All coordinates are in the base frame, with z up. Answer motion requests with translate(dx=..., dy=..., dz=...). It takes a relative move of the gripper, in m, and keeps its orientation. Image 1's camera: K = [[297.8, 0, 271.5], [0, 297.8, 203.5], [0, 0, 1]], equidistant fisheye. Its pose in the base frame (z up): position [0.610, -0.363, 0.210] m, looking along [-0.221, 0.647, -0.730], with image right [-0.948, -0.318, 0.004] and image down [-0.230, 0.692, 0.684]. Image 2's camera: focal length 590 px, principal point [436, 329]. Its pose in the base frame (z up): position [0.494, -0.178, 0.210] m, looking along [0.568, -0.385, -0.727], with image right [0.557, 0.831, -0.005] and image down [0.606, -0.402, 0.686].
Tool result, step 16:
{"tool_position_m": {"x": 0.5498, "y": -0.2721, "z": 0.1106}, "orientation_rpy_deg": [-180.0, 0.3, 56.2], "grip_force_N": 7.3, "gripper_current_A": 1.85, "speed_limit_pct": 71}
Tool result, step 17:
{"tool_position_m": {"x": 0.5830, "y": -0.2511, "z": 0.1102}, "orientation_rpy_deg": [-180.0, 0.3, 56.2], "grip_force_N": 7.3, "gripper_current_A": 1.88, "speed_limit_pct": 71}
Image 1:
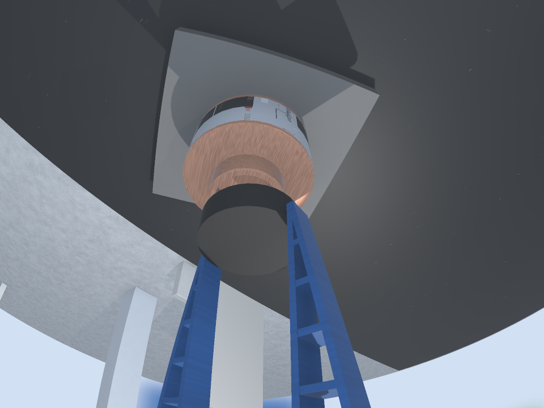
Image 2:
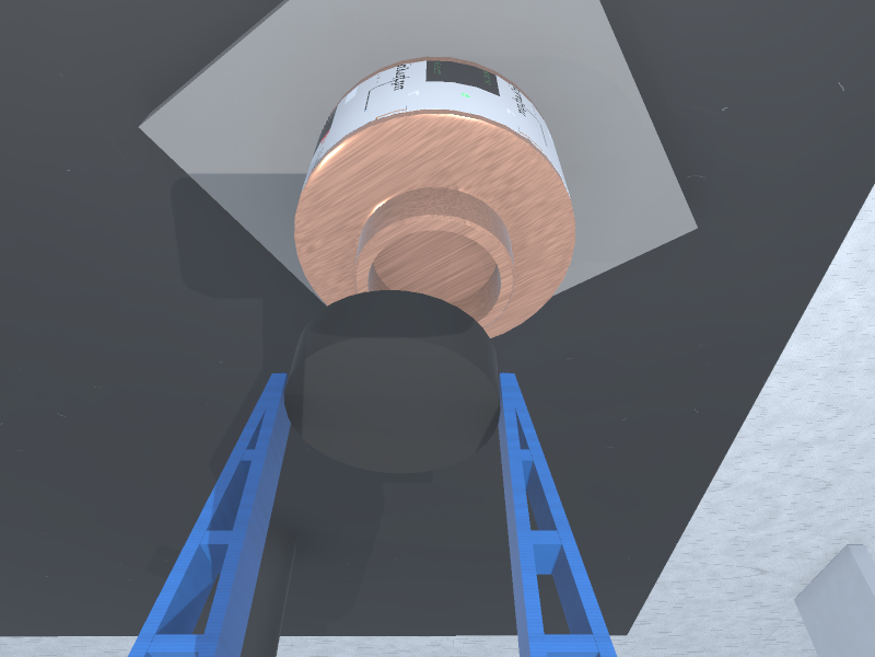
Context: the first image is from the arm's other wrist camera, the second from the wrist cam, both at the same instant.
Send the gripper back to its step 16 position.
translate(dx=-0.0332, dy=-0.0210, dz=0.0004)
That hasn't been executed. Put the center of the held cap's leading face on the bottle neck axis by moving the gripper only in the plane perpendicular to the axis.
translate(dx=0.0015, dy=0.0107, dz=0.0000)
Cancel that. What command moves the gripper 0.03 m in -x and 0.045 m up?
translate(dx=-0.0300, dy=0.0000, dz=0.0450)
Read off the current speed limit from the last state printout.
71%
